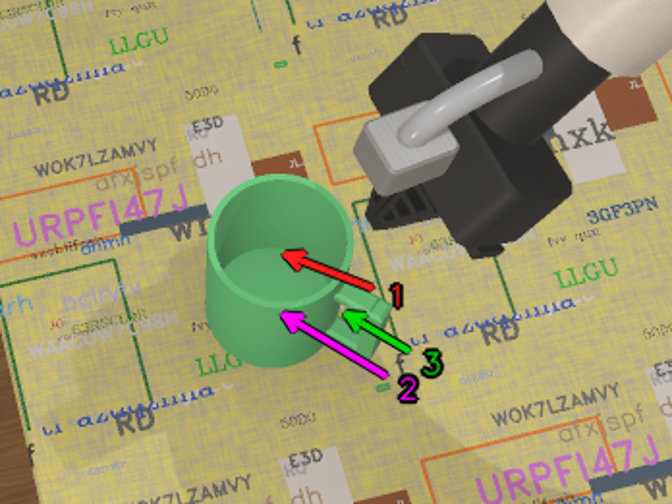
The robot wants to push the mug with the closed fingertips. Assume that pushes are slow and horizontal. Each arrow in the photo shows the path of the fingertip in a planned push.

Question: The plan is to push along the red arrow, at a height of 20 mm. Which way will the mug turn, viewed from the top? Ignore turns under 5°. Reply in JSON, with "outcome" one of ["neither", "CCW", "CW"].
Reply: {"outcome": "CCW"}
